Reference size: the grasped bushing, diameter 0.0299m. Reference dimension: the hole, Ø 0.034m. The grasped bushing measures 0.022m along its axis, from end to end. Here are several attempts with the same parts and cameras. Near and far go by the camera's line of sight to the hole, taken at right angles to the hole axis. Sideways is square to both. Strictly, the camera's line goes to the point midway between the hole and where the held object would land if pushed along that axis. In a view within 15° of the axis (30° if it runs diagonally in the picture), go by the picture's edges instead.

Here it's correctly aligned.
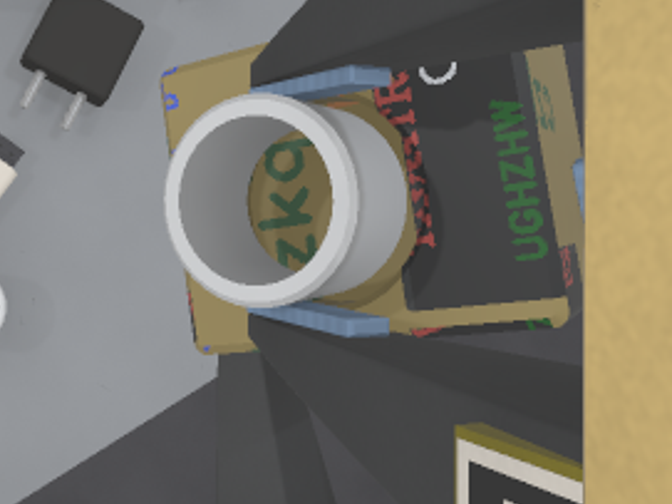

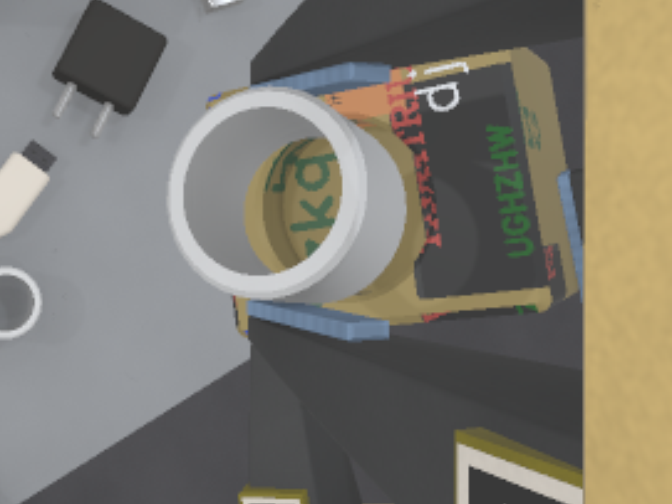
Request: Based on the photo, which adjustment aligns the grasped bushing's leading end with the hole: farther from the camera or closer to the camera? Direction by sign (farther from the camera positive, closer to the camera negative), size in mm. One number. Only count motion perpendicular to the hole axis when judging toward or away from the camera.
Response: 6.4
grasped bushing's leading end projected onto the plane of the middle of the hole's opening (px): (373, 209)
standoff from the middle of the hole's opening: 29.7 mm

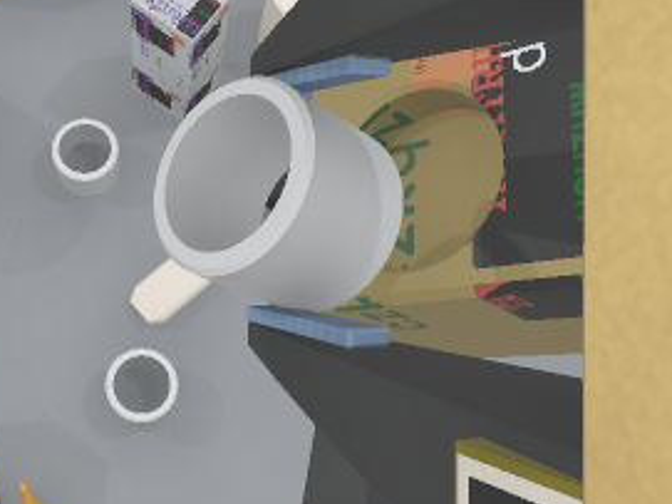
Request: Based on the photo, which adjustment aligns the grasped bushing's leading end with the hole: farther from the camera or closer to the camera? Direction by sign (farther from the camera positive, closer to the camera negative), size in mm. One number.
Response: 7.6
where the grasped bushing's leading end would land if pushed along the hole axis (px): (401, 259)
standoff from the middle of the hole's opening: 24.0 mm

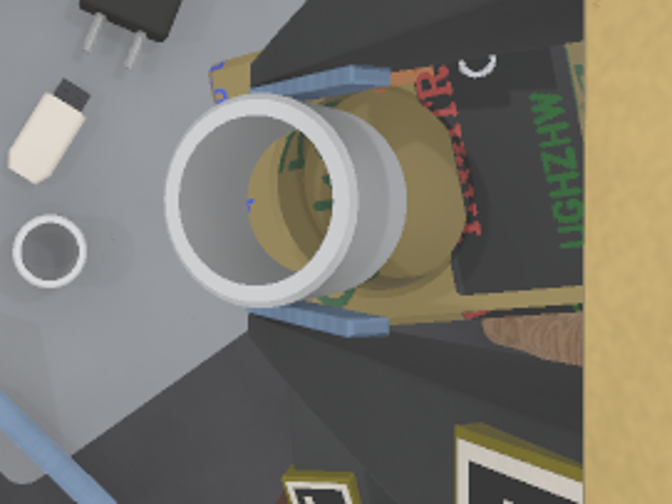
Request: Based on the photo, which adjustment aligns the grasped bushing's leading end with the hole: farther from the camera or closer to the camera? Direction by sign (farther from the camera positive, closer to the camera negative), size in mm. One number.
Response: -3.7
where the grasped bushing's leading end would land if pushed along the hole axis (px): (343, 192)
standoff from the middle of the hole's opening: 10.9 mm

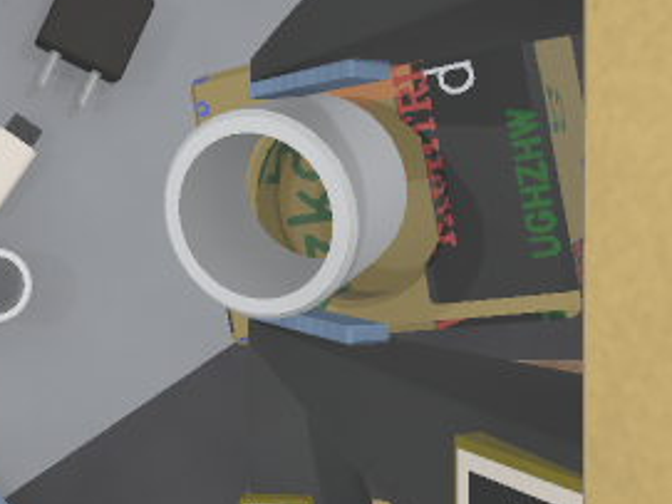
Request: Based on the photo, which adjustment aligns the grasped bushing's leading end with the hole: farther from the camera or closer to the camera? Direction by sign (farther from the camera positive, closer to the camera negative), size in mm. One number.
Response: 0.6
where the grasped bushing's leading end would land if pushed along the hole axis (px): (342, 183)
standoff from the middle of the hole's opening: 13.0 mm

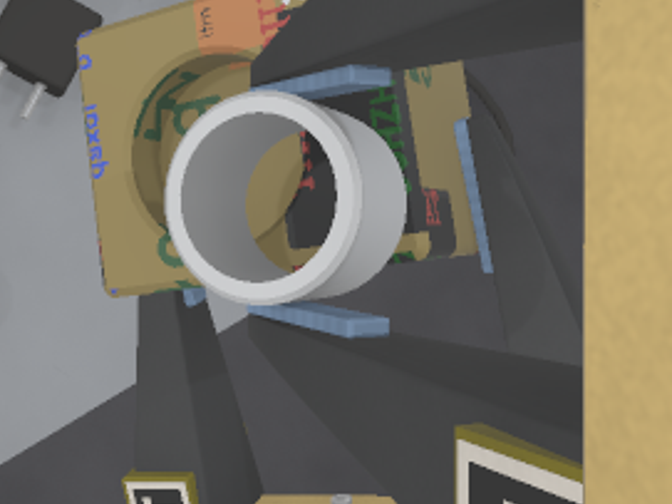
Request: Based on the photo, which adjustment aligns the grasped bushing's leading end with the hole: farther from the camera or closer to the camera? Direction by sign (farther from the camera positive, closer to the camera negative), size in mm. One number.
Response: 20.3
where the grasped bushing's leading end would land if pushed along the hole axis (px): (316, 203)
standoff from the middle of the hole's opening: 1.7 mm

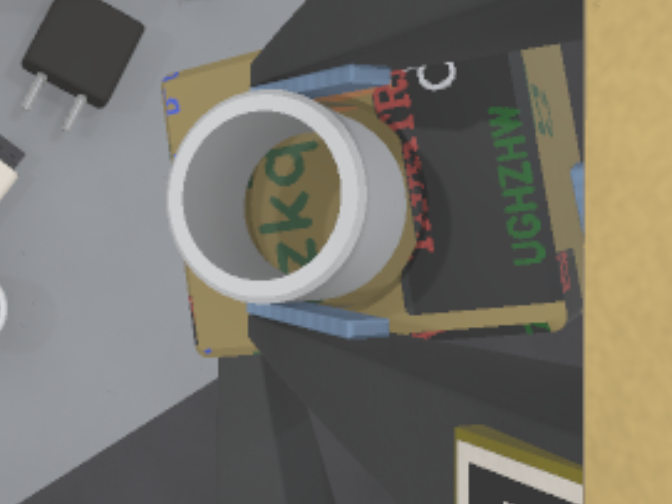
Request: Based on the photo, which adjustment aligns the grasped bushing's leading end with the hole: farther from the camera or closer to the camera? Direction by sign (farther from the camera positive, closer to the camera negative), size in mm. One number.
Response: 0.1
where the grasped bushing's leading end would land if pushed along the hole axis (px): (315, 205)
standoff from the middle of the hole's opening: 1.4 mm

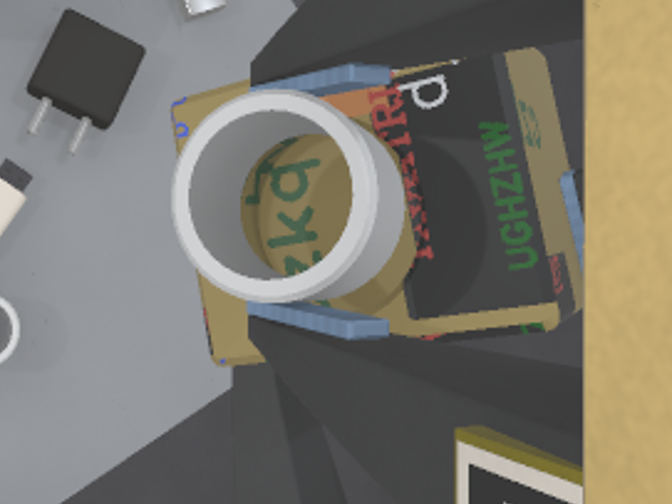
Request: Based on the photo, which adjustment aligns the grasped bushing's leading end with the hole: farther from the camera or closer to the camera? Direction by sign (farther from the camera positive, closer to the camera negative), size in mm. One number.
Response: 2.3
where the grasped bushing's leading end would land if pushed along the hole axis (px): (332, 206)
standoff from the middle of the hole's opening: 10.2 mm
